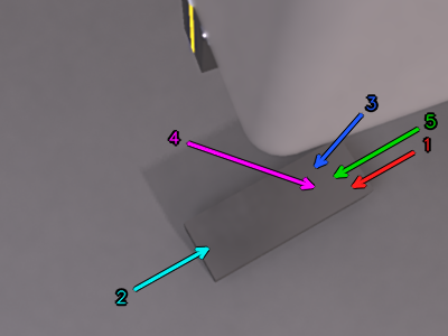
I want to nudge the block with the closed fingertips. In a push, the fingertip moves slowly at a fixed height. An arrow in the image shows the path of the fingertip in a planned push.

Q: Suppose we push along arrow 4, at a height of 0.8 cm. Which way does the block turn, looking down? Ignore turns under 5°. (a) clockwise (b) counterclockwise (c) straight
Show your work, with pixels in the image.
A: The push goes from (188, 143) to (312, 186).
In the image, it goes mostly right.
The center of mass is at (277, 209).
The push's line passes above the center of mass.
Pushing right, above the center of mass, turns it clockwise.
Answer: a
